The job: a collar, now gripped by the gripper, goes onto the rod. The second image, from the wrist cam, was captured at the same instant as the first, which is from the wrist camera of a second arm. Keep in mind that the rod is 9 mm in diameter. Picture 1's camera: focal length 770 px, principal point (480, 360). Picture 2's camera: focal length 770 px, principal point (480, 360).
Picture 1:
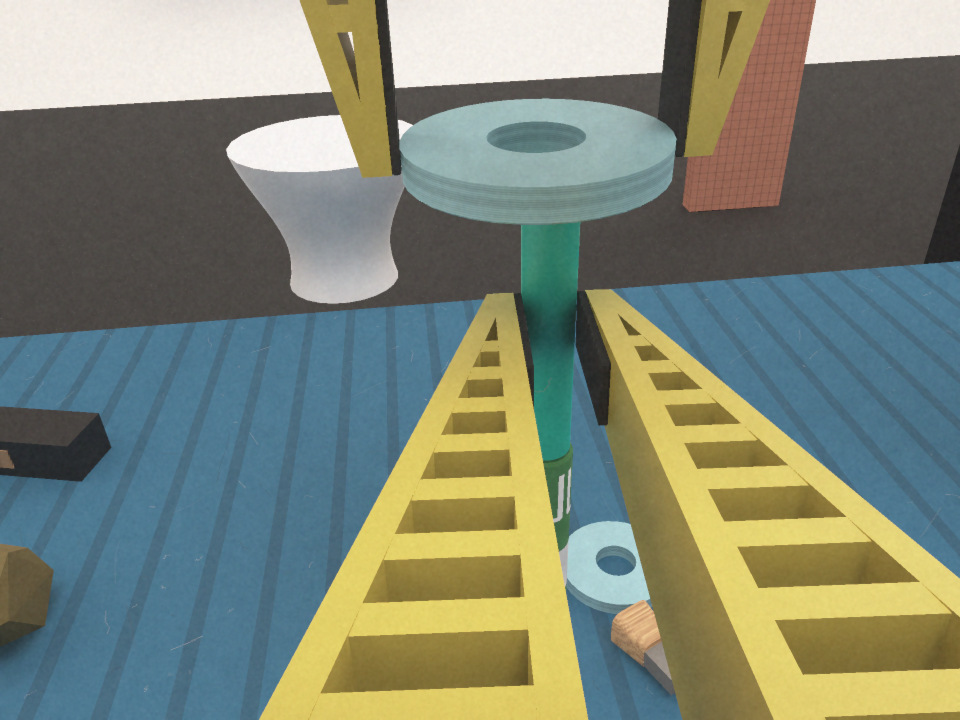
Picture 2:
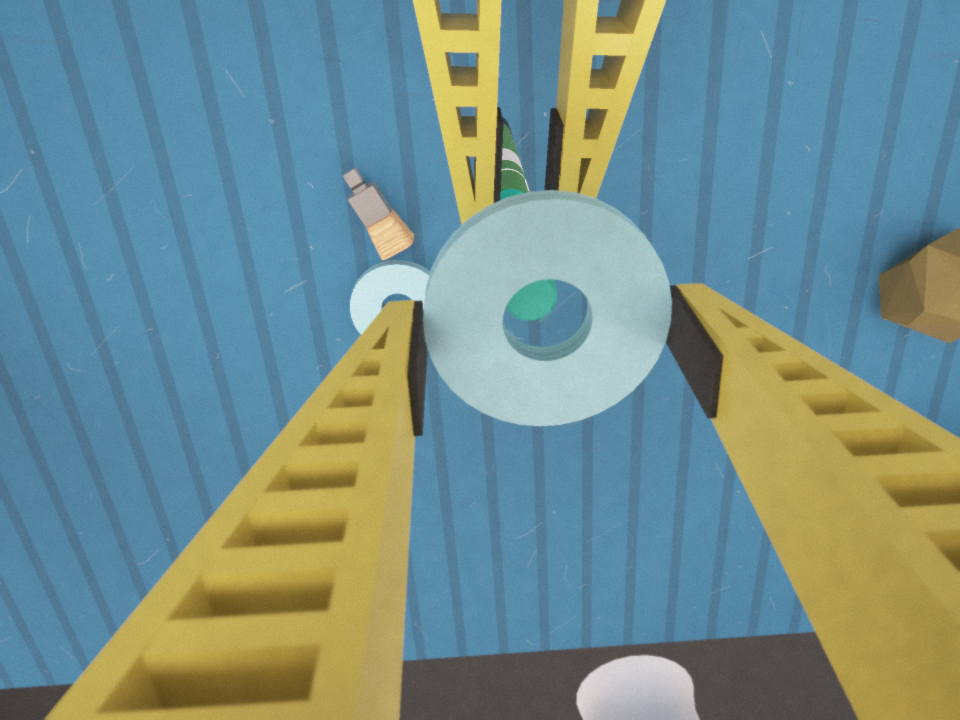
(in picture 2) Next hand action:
It's lined up and straight, so guide it straight on.
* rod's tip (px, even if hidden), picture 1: (551, 182)
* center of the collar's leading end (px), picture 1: (535, 171)
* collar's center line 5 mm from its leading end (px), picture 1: (536, 137)
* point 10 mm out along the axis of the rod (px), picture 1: (553, 113)
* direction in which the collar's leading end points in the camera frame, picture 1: [0.03, 0.83, 0.56]
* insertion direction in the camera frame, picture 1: [0.03, 0.83, 0.56]
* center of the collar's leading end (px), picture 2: (544, 308)
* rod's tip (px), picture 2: (530, 297)
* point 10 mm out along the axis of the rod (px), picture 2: (536, 323)
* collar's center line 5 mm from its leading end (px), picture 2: (547, 320)
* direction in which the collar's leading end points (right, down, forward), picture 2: [-0.03, -0.47, 0.88]
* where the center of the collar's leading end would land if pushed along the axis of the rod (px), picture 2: (543, 304)
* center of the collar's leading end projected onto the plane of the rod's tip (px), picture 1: (535, 179)
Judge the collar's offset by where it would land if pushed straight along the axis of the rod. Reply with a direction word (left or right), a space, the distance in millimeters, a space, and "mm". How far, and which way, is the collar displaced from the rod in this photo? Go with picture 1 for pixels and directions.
left 2 mm
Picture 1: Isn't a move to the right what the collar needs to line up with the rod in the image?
Yes
